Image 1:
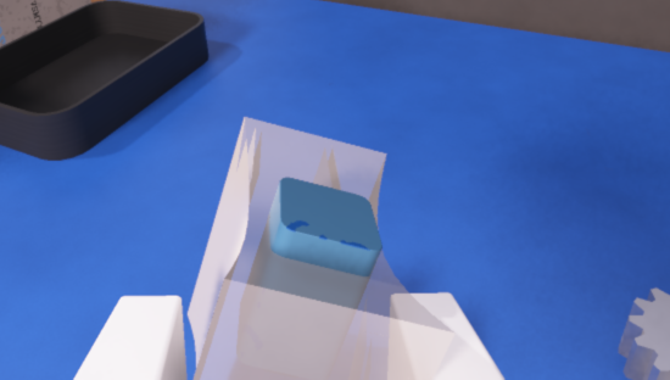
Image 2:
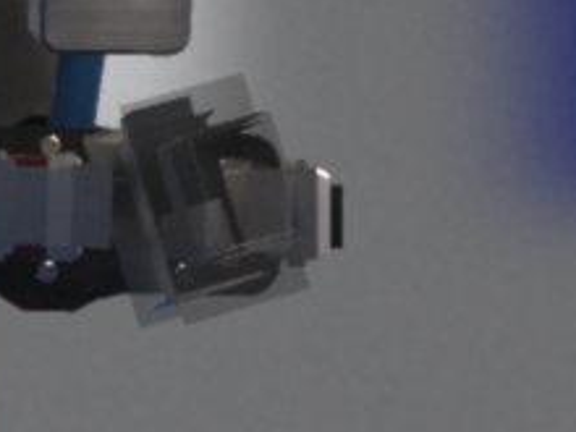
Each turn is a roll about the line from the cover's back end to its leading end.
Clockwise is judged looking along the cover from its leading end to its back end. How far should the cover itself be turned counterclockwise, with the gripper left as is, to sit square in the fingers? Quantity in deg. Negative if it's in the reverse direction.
-17
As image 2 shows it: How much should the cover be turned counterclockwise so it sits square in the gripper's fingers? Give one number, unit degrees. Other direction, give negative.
-17
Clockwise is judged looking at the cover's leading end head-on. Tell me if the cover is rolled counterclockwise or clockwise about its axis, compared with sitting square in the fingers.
Counterclockwise
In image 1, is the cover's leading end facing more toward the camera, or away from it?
Away
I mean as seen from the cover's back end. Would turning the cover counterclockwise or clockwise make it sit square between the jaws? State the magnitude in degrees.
17° counterclockwise
